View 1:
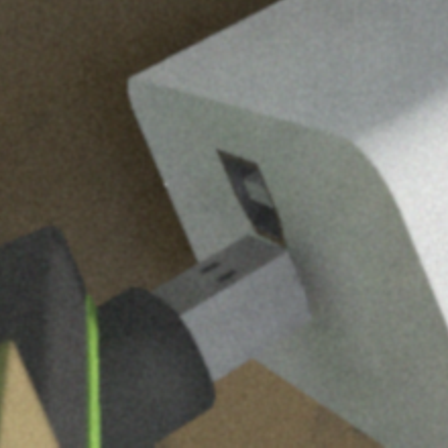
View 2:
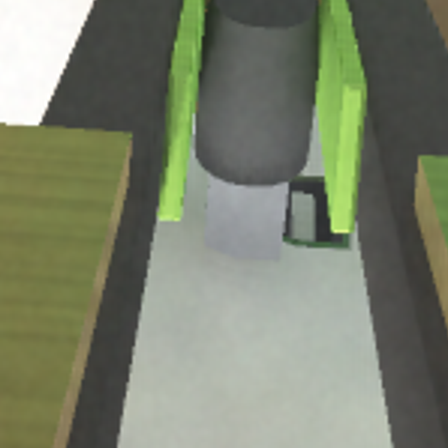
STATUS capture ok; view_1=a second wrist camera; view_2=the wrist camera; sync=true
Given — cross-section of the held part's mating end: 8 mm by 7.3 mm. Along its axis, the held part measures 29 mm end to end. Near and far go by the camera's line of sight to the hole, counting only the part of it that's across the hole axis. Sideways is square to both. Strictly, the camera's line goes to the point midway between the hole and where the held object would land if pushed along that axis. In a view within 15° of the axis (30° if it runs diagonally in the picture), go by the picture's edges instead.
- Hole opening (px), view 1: (254, 198)
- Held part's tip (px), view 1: (284, 277)
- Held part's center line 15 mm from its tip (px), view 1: (146, 360)
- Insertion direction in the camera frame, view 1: [0.86, -0.39, 0.31]
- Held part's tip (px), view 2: (243, 227)
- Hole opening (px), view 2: (303, 210)
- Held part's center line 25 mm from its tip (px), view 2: (262, 23)
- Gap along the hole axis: 1.9 mm
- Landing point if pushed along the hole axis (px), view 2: (241, 241)
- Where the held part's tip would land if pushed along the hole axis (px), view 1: (300, 267)
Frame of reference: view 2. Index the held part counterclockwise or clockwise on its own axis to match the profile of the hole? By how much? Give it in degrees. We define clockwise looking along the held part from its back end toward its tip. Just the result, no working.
Counterclockwise, 0.6°
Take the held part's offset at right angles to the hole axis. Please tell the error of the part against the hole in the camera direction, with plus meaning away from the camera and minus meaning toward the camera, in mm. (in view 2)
-5.2 mm
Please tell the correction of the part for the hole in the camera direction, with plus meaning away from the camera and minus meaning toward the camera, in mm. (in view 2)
+5.2 mm
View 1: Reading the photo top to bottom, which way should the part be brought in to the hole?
Toward the top
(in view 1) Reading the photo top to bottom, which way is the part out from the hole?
Toward the bottom
